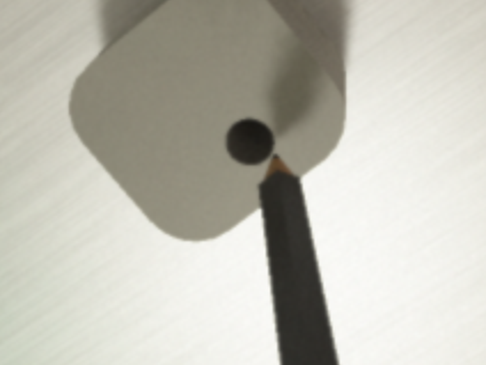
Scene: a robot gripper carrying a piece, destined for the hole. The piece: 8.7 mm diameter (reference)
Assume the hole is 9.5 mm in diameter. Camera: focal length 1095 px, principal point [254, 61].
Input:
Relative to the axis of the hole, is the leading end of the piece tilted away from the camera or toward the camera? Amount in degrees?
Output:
3.7° toward
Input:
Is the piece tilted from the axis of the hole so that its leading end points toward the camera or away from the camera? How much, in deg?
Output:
3.7° toward
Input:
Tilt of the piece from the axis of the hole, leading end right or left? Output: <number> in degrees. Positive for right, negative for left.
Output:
-8.3
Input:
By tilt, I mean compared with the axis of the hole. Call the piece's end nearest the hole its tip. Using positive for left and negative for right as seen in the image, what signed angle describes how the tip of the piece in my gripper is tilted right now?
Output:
8.3°
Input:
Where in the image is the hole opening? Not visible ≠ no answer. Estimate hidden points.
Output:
[249, 142]
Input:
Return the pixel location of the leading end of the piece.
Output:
[275, 155]
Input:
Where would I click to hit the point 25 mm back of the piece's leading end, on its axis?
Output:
[285, 217]
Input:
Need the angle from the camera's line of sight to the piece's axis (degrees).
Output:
24.3
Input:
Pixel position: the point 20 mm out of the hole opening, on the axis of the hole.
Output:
[240, 177]
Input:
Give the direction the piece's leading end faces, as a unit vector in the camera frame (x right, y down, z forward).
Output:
[-0.05, -0.33, 0.94]
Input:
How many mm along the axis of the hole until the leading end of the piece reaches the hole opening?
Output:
4.6 mm
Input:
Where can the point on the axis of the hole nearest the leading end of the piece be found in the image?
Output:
[247, 149]
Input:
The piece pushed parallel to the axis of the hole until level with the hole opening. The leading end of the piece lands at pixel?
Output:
[276, 147]
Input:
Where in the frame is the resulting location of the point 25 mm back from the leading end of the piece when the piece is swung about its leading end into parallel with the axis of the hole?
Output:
[266, 204]
